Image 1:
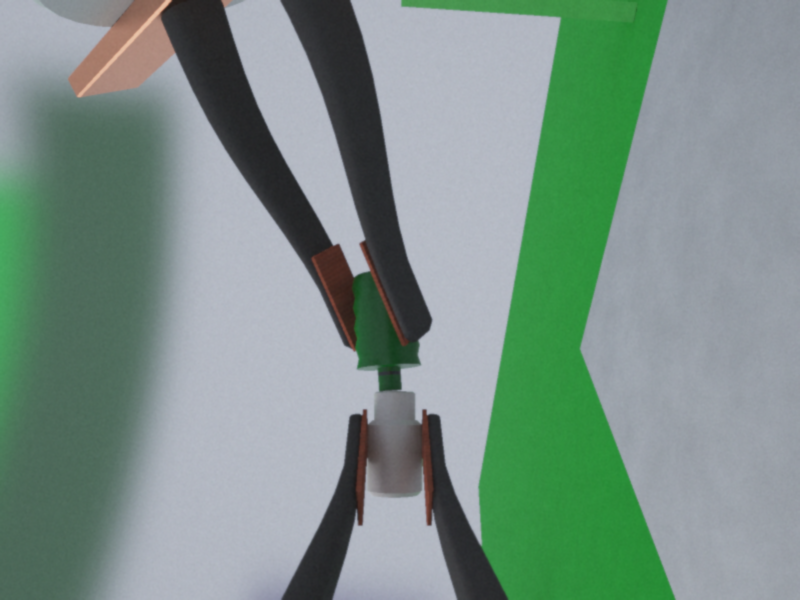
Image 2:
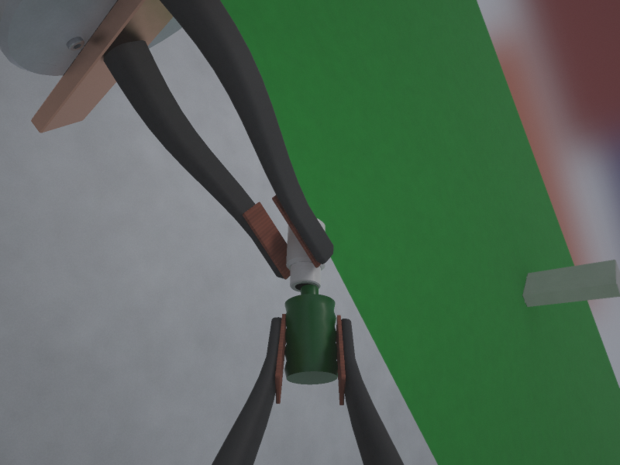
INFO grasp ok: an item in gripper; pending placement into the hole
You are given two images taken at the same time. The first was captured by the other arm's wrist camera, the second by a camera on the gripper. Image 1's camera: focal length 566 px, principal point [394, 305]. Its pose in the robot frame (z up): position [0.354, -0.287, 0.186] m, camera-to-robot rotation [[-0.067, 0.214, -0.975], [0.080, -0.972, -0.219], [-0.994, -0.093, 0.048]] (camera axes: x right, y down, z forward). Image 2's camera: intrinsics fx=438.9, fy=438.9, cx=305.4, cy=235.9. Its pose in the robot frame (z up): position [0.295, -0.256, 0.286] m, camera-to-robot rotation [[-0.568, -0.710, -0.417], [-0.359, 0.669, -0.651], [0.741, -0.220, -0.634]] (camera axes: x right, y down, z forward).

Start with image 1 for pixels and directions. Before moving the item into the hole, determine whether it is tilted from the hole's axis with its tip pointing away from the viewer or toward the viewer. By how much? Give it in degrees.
0 degrees
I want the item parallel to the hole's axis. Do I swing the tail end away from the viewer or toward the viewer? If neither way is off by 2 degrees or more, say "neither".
neither
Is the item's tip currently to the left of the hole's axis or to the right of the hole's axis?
left
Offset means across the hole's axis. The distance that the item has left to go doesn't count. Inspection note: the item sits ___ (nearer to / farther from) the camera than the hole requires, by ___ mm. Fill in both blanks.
Farther from, 1 mm
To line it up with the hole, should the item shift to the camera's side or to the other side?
the camera's side
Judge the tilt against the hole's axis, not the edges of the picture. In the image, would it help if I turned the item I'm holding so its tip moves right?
No
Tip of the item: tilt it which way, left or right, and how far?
4° to the left
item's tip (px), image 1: [390, 390]
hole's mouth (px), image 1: [394, 392]
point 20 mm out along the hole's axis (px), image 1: [394, 311]
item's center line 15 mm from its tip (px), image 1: [386, 330]
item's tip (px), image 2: [309, 288]
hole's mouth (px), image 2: [305, 287]
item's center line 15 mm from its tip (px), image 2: [310, 332]
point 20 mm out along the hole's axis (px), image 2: [303, 347]
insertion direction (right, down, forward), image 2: [0.02, -0.87, 0.49]
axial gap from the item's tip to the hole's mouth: 0 mm
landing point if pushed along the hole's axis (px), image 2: [309, 287]
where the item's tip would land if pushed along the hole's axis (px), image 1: [390, 392]
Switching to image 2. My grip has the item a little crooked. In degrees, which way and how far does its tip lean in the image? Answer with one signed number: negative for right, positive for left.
2°
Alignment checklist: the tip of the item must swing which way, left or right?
right
